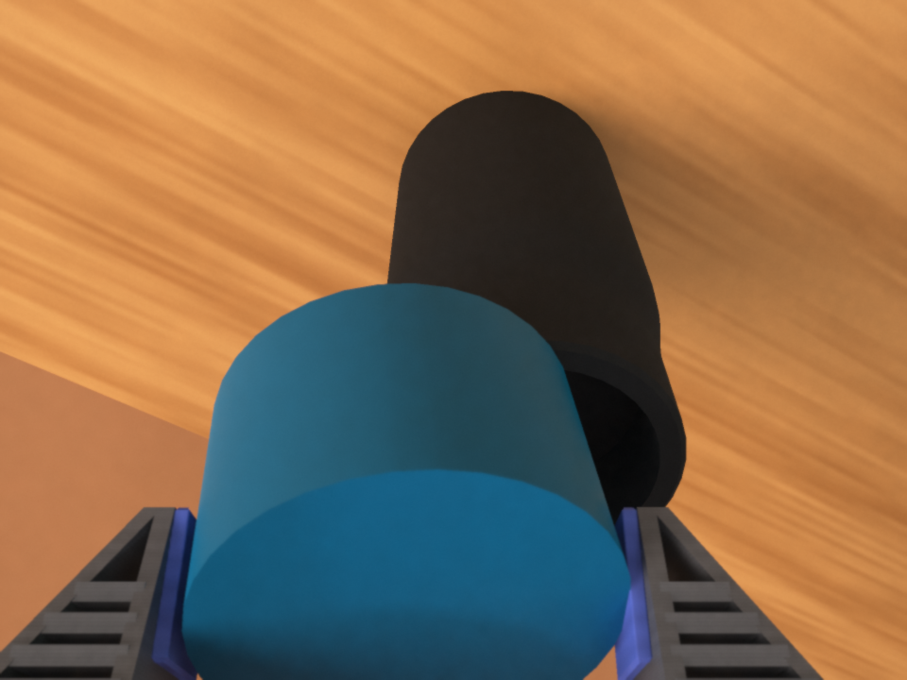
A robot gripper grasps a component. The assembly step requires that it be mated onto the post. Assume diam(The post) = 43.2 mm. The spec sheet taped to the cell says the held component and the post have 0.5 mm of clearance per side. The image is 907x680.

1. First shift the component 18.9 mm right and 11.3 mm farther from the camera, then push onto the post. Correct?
No. Tilt the component's back end 6.1° left and 3.4° closer to the camera, pivoting on its leading end. Then make that move, and slide it straight on.
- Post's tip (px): (534, 468)
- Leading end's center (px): (395, 430)
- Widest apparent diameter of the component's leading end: 358 px
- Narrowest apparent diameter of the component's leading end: 263 px
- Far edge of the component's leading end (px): (404, 546)
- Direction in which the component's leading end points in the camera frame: [-0.11, -0.61, 0.79]
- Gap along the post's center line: 4.4 mm
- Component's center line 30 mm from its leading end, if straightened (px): (380, 615)
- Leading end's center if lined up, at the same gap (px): (537, 490)
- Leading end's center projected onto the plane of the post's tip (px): (397, 409)
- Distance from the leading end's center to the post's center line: 22.0 mm
